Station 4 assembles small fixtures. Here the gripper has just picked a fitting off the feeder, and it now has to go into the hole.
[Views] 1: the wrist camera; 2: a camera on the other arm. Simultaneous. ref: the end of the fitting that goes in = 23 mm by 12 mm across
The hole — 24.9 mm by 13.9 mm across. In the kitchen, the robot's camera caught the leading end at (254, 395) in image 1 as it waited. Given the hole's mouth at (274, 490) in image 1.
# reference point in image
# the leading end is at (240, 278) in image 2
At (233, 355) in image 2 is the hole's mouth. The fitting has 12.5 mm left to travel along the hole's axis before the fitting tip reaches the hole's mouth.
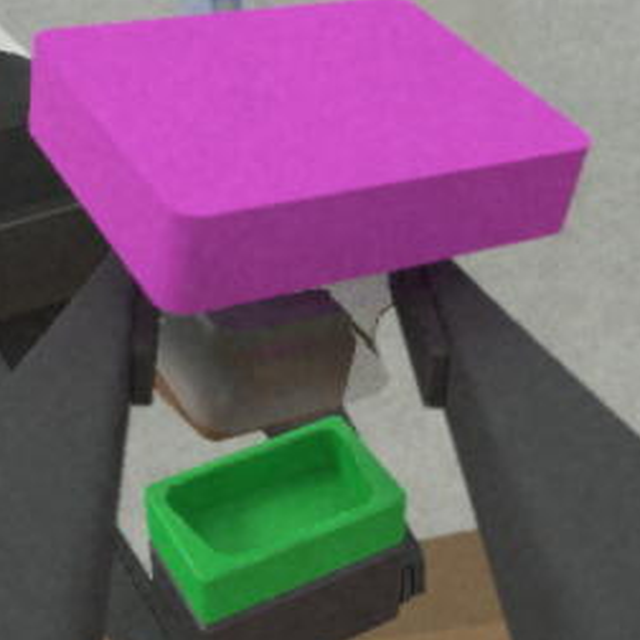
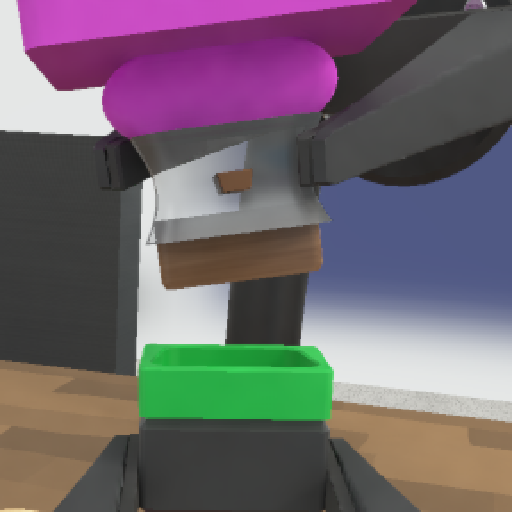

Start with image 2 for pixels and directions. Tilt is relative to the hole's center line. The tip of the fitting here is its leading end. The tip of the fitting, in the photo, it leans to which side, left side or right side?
right
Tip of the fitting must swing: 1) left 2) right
1
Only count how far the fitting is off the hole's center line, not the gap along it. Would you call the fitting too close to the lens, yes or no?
Yes
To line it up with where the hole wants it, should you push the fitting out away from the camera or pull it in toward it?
Push out
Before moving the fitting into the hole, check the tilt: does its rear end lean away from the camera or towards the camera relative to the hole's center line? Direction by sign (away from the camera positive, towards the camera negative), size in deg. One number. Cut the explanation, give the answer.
4
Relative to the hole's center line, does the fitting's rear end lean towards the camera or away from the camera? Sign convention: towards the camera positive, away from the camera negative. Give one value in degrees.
-4
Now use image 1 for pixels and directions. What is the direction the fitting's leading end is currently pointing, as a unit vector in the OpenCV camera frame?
[-0.14, 0.82, 0.55]
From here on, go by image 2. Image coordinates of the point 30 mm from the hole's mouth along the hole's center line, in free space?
(239, 154)
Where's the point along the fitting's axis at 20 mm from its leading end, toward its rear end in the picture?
(224, 137)
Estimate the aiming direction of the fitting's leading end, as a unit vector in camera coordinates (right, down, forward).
[0.13, 0.97, 0.21]
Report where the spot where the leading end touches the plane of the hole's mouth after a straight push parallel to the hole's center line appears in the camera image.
(237, 361)
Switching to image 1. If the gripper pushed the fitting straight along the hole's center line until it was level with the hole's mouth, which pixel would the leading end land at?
(256, 470)
